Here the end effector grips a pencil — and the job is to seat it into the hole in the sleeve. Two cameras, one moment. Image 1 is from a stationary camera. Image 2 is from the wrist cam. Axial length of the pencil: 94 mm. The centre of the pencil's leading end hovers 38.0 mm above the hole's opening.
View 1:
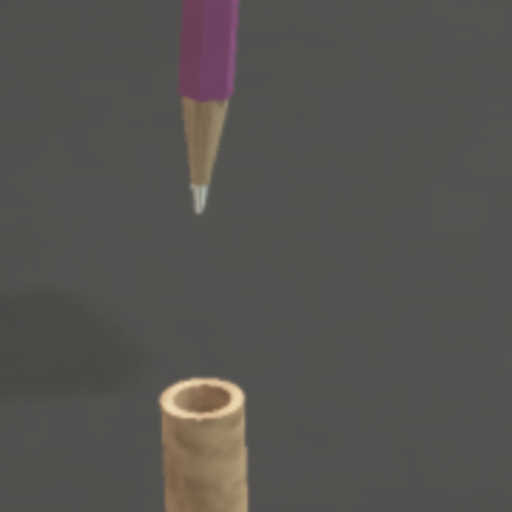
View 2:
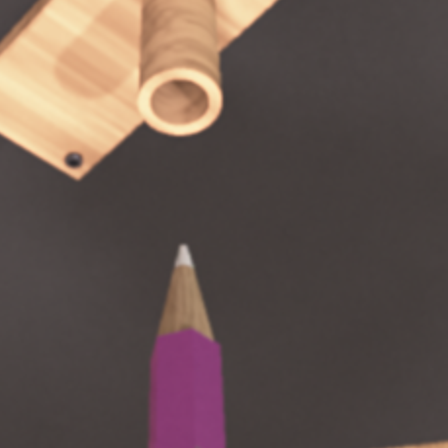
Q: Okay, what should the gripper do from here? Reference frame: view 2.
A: Tilt the pencil's back end 5.8° further from the camera, pivoting on its leading end. Shift the pencil 0.7 mm further from the camera. Then guide it straight in.
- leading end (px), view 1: (198, 212)
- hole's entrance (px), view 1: (202, 398)
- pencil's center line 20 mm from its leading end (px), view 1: (204, 109)
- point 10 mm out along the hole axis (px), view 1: (200, 350)
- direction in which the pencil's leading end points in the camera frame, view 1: [-0.06, 0.97, 0.25]
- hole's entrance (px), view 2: (179, 102)
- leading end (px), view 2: (183, 247)
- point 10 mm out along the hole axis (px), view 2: (179, 137)
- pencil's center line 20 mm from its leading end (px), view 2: (184, 336)
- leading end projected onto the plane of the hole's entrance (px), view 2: (181, 99)
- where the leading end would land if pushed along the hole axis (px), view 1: (206, 398)
